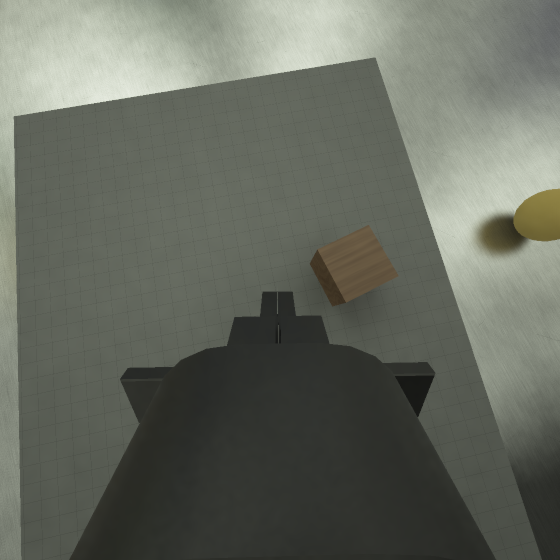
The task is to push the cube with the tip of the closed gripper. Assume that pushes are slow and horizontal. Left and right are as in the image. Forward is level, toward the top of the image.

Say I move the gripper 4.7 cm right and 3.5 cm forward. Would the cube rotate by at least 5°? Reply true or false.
true
